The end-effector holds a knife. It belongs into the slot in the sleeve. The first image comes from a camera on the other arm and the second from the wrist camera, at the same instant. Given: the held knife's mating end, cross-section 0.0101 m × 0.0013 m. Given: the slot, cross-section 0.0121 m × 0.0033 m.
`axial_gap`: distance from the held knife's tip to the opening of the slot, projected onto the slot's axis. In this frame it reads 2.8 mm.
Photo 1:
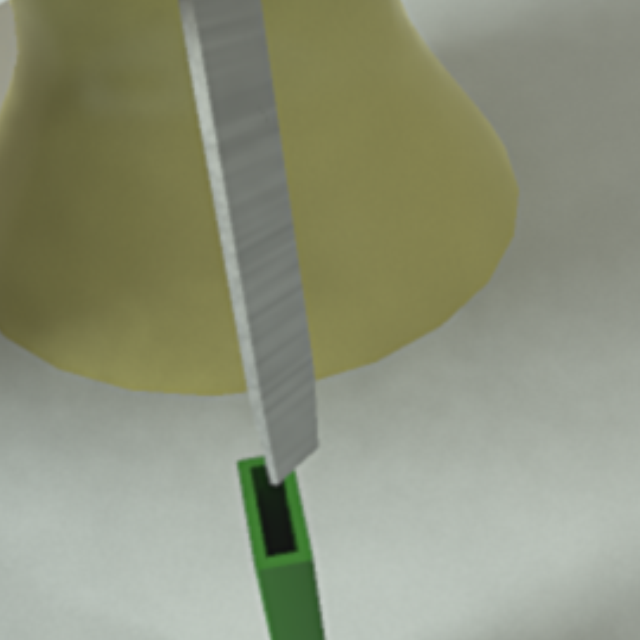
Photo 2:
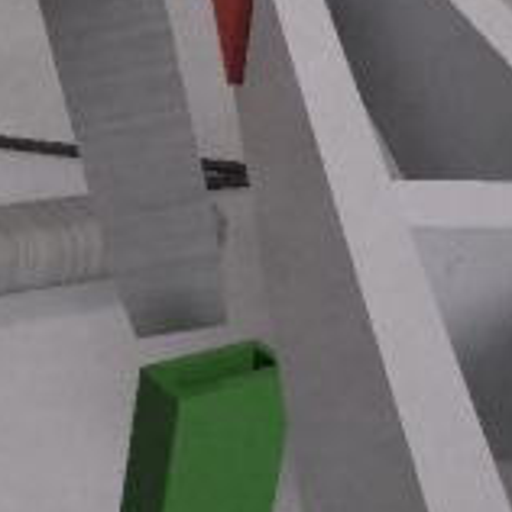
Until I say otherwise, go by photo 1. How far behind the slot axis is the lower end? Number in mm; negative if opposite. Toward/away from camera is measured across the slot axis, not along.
2.6
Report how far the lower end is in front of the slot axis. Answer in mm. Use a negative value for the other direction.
-2.6
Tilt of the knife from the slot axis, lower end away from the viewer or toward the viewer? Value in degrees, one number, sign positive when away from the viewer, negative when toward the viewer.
-23
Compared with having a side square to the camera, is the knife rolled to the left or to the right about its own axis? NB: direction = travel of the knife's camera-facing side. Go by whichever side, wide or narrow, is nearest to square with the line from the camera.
left
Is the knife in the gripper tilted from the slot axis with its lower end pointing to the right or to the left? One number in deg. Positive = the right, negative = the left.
0
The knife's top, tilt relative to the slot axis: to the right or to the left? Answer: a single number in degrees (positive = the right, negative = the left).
0
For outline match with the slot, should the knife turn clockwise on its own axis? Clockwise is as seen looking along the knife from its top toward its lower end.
no
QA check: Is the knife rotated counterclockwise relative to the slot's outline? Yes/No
No
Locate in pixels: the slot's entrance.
[273, 508]
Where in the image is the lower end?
[296, 465]
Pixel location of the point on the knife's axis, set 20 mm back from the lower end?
[263, 264]
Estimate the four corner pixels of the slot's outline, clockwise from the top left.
[249, 466], [281, 461], [299, 551], [265, 558]
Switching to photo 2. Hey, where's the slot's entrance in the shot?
[219, 367]
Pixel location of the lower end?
[181, 329]
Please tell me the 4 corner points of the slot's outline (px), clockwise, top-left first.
[157, 371], [255, 346], [279, 364], [181, 390]
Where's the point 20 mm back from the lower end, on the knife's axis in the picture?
[138, 153]
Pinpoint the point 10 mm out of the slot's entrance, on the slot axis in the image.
[234, 268]
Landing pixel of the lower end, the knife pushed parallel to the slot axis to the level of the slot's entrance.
[177, 357]
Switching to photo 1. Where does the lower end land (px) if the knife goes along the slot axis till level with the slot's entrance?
[298, 484]
